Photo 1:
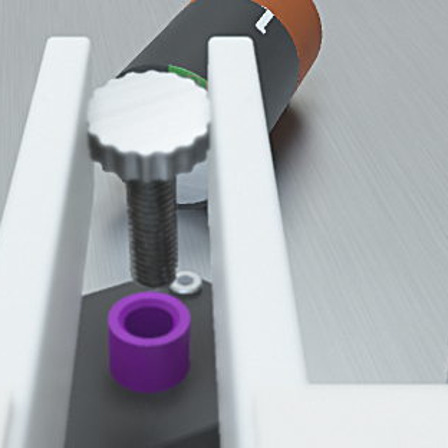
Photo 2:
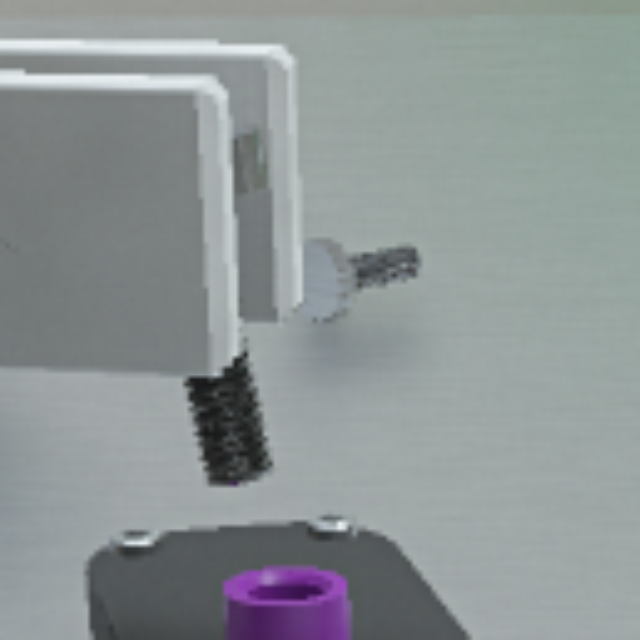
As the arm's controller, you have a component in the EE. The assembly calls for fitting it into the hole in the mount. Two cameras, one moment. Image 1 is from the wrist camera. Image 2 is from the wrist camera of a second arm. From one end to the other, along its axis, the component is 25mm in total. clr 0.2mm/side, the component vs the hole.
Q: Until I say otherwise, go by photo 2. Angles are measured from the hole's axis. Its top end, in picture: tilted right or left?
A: left
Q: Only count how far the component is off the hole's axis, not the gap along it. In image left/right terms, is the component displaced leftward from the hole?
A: Yes
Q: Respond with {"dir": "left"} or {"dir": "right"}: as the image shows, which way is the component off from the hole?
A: {"dir": "left"}
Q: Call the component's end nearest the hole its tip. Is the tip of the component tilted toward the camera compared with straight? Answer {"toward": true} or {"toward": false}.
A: {"toward": true}
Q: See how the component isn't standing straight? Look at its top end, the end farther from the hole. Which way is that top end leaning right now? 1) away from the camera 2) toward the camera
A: 1
